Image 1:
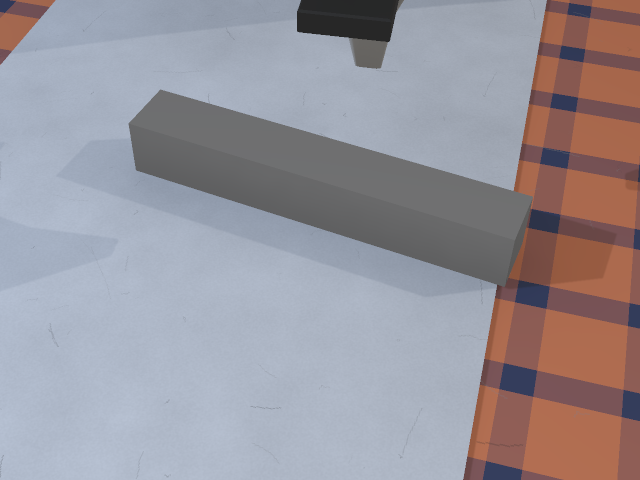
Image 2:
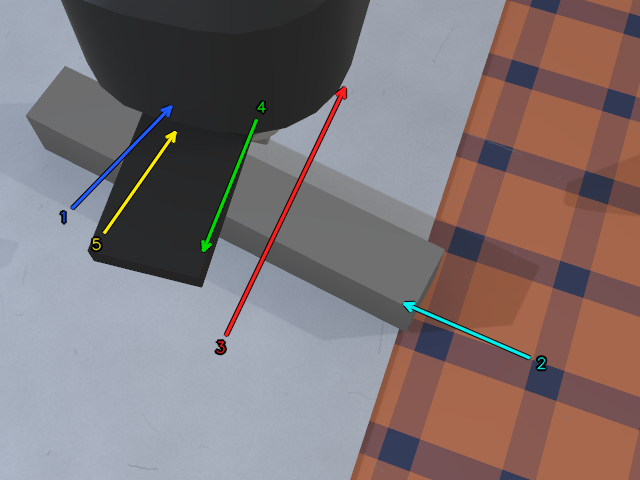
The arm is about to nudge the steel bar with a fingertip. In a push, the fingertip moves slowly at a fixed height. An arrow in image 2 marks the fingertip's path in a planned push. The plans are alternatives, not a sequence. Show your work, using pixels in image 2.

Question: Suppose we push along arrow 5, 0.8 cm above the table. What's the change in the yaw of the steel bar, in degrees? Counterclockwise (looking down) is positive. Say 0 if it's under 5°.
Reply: Center of mass: (231, 195)
Path: (104, 232) to (174, 132)
Looking along the push, its line passes 3.1 cm left of the center of mass.
Pushing on the left turns it clockwise.
Answer: -26

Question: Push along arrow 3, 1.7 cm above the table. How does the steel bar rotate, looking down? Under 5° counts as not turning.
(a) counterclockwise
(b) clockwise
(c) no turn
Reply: Center of mass: (231, 195)
Path: (226, 334) to (344, 88)
Looking along the push, its line passes 2.0 cm right of the center of mass.
Pushing on the right turns it counterclockwise.
Answer: a
